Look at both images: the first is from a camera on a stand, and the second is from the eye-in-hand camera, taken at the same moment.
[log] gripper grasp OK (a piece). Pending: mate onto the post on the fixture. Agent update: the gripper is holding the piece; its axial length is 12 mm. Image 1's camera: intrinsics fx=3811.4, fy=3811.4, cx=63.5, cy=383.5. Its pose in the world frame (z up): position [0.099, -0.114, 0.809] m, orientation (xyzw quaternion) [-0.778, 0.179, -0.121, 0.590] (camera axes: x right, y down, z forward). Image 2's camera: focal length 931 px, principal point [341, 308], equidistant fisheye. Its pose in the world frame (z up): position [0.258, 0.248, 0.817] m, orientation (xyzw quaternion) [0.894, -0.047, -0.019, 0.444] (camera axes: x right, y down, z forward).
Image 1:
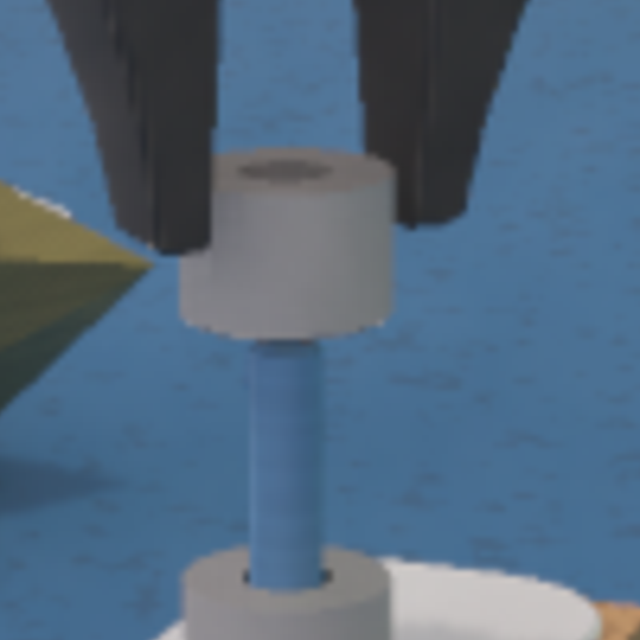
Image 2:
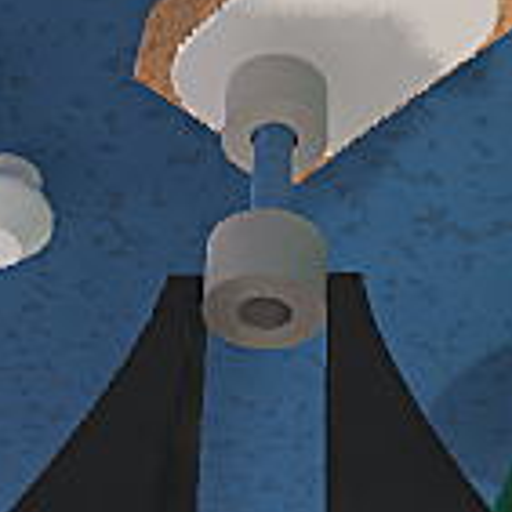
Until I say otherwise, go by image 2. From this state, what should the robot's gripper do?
It's lined up and straight, so guide it straight on.
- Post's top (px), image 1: [285, 340]
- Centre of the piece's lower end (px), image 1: [285, 313]
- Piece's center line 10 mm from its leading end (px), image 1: [285, 192]
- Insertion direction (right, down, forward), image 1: [0.02, 0.96, 0.27]
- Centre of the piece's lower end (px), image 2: [267, 247]
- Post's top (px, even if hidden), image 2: [268, 233]
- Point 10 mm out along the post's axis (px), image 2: [265, 287]
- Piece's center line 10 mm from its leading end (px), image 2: [264, 303]
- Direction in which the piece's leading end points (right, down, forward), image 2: [-0.01, -0.80, 0.60]
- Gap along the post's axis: 2 mm
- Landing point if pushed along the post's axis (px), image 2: [268, 235]
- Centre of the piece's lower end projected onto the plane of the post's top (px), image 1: [286, 341]
